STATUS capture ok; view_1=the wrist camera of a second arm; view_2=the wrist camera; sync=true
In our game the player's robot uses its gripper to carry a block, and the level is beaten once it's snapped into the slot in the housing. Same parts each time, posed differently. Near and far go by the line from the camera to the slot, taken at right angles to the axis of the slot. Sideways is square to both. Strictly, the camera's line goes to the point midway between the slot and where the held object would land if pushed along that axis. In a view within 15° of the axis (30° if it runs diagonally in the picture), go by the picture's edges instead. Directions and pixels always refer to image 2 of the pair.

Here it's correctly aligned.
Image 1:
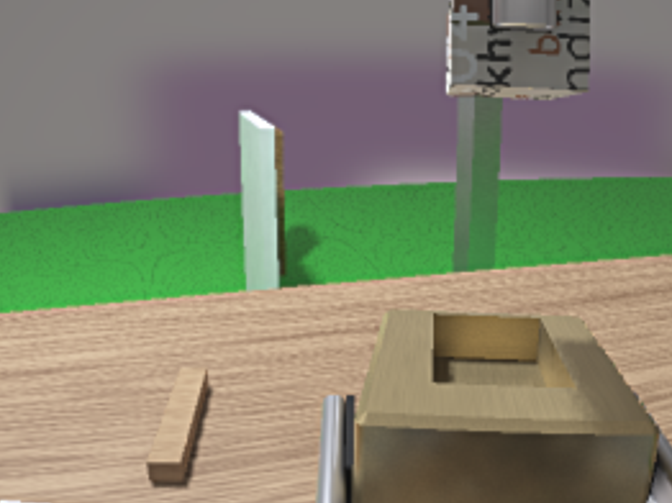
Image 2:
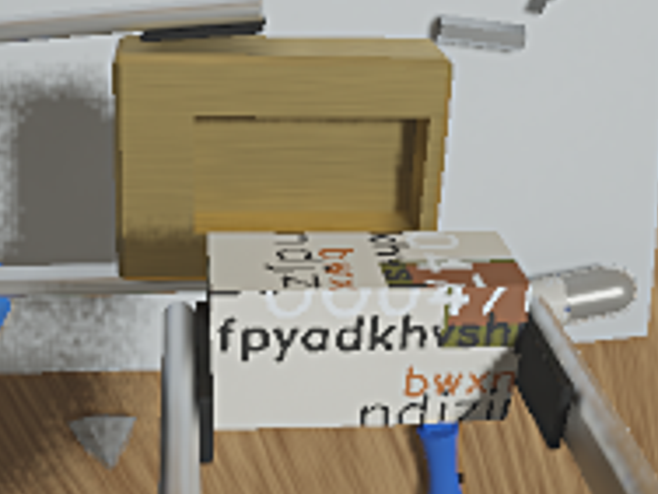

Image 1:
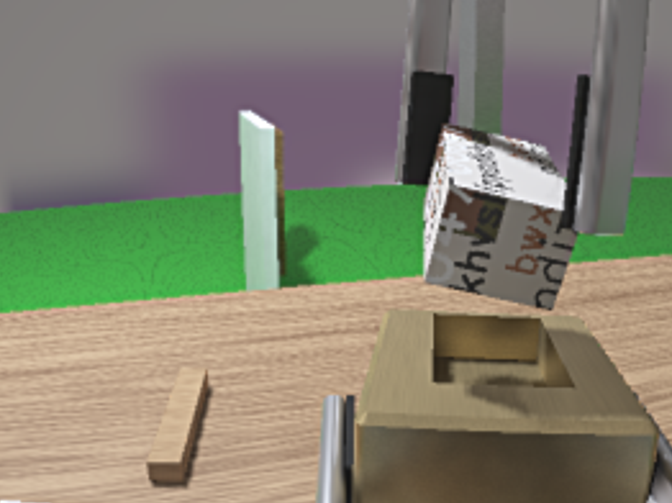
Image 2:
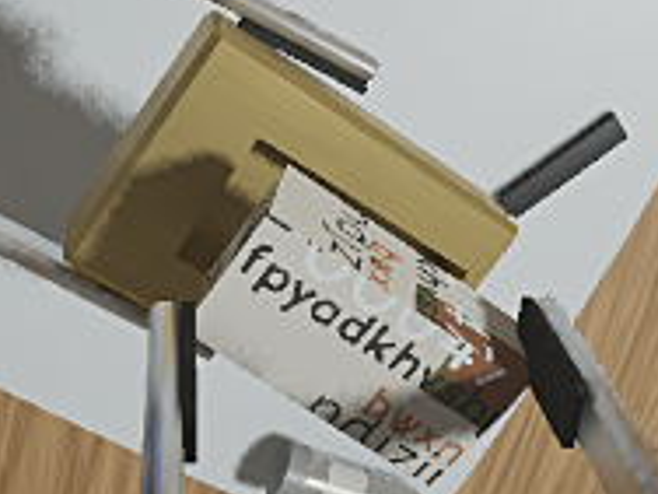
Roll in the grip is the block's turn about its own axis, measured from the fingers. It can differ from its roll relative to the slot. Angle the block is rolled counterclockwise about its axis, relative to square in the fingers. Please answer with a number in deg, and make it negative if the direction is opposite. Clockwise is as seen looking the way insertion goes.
-31.1
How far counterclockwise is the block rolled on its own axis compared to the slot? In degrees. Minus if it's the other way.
2.3
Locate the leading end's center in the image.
(365, 299)
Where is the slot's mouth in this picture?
(326, 265)
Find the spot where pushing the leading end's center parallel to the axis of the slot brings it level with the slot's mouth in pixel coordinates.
(339, 247)
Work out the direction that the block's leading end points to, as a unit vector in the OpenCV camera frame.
[0.23, -0.34, 0.91]

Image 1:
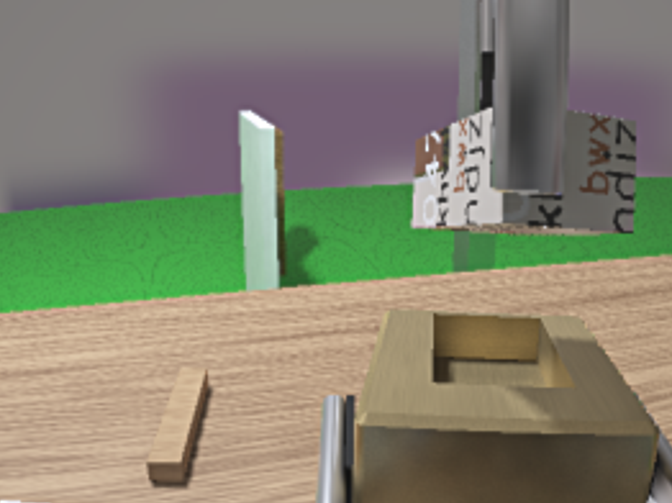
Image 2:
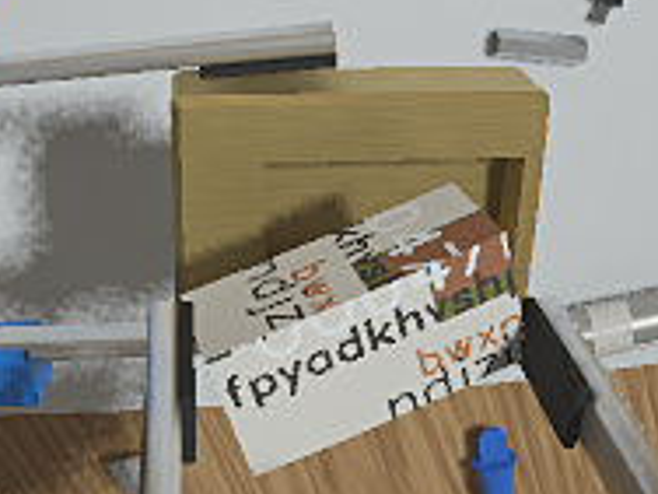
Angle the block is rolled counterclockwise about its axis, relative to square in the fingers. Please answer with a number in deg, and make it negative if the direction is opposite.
19.8
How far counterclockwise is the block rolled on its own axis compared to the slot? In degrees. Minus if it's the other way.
18.3
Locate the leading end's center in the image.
(338, 298)
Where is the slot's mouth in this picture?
(394, 226)
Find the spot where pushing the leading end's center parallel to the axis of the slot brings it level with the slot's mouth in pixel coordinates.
(317, 228)
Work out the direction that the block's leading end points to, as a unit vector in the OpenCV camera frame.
[-0.18, -0.36, 0.92]

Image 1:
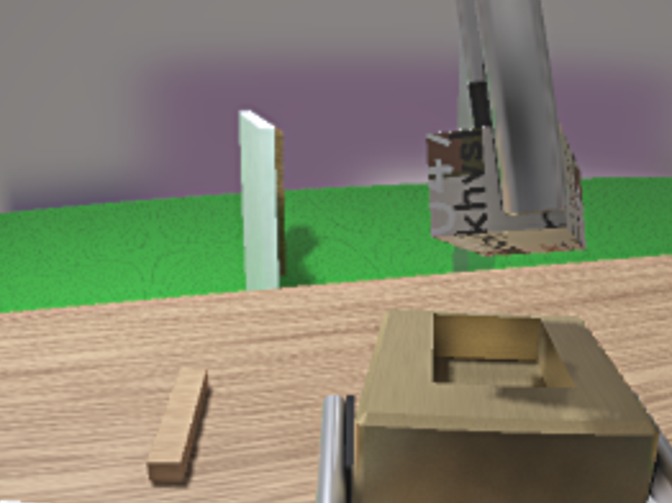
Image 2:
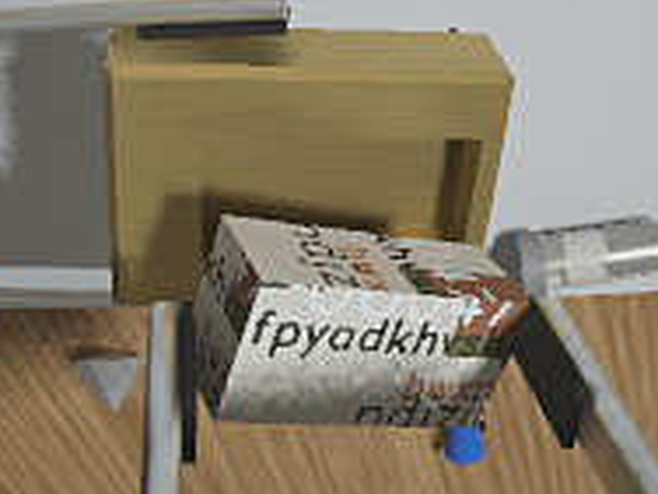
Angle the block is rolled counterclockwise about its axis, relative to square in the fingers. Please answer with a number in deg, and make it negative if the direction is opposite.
-15.1
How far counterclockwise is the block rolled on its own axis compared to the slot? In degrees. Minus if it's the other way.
-15.7
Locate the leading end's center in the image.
(334, 296)
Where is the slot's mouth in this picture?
(339, 202)
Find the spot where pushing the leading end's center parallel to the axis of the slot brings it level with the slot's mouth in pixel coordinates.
(321, 218)
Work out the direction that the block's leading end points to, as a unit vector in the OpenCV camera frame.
[-0.25, -0.41, 0.88]

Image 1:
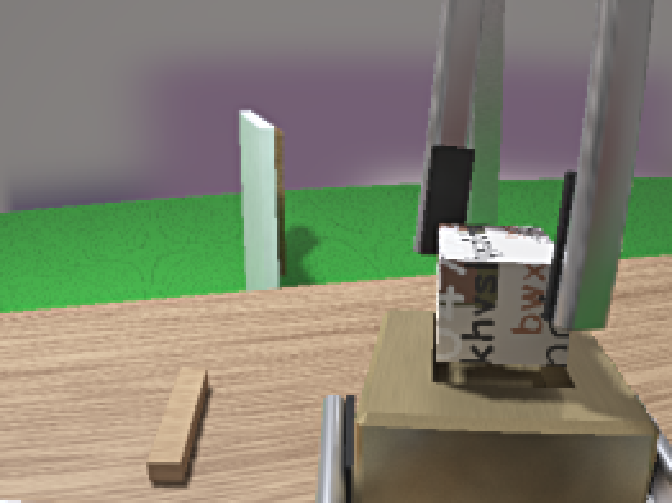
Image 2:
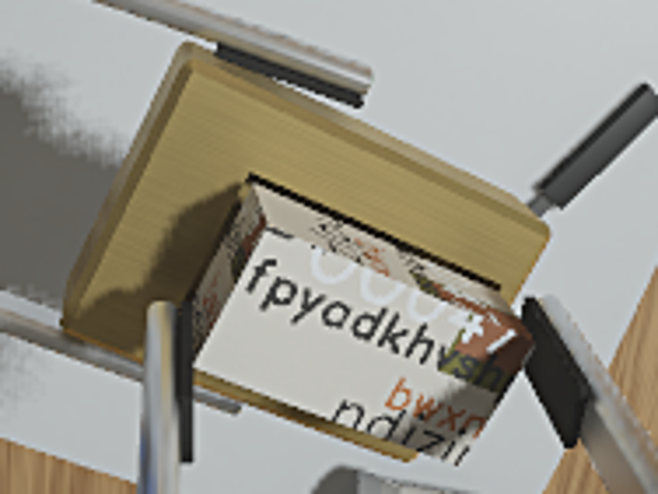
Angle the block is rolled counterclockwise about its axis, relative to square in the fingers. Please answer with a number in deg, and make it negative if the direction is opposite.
-25.2
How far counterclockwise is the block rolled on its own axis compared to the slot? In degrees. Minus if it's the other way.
0.0
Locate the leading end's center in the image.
(347, 303)
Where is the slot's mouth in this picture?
(345, 299)
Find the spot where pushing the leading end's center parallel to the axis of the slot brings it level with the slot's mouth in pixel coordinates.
(342, 293)
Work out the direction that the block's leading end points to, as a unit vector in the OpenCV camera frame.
[-0.05, -0.27, 0.96]
